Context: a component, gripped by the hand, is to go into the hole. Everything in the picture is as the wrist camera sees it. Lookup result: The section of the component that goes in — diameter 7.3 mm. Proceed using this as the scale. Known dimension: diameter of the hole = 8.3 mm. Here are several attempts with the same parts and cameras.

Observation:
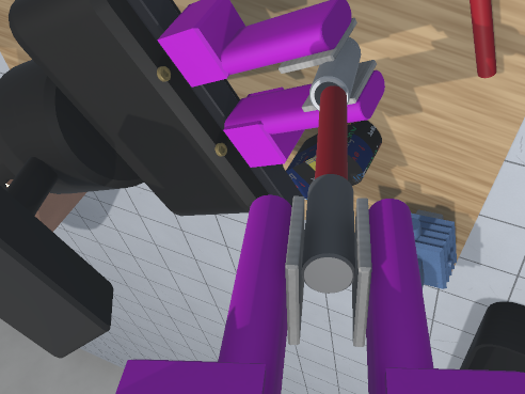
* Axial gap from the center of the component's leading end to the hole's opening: 0.6 mm

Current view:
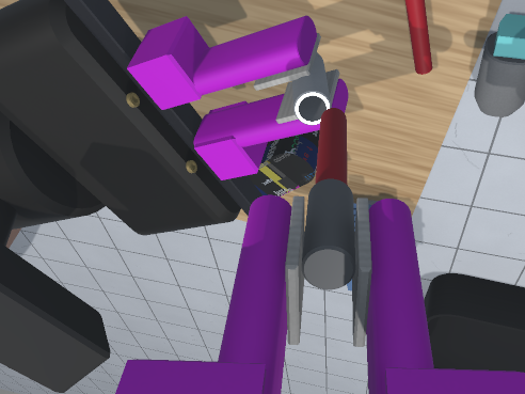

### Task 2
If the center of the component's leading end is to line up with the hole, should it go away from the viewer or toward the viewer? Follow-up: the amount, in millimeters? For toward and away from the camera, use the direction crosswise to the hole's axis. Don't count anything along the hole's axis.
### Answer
1.4 mm away

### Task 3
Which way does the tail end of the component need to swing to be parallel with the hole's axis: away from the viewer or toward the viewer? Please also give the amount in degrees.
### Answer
7° away
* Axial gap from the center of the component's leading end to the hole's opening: 11.7 mm

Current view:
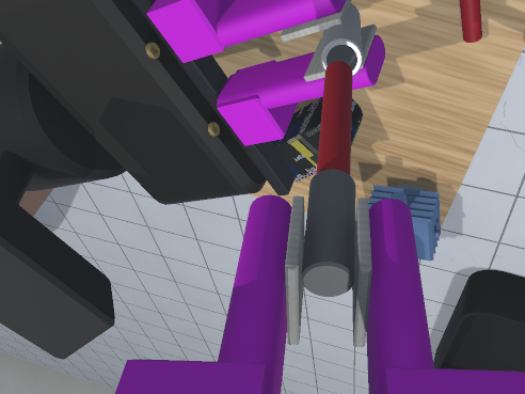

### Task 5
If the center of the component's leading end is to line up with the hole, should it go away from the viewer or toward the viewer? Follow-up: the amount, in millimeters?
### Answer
2.2 mm toward

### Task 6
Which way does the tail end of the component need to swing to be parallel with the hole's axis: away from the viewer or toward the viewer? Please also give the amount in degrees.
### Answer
7° toward
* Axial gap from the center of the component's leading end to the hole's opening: 3.8 mm

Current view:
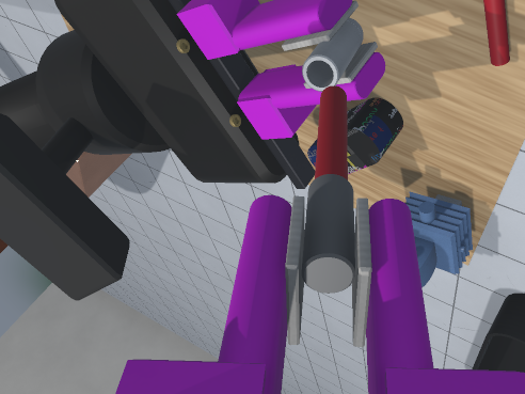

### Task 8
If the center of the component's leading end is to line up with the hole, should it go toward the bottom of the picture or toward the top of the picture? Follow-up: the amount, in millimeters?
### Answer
0.5 mm up
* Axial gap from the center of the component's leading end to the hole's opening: 12.9 mm

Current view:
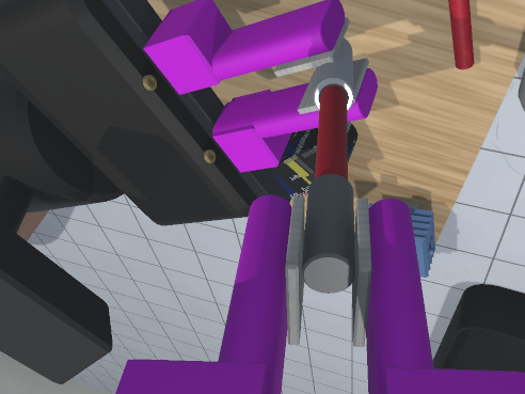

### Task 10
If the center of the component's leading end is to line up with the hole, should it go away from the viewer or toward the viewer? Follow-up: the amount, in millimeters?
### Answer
0.0 mm

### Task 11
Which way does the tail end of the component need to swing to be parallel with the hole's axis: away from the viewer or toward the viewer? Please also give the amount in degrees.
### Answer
0°
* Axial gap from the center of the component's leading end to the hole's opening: 0.1 mm

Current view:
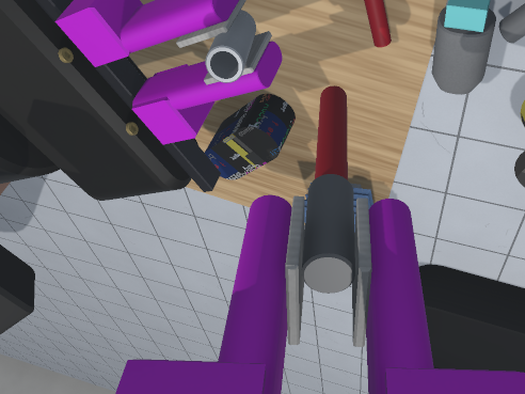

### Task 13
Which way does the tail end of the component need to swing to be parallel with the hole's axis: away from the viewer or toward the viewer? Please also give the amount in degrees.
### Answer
0°
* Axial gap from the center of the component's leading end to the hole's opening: 14.6 mm
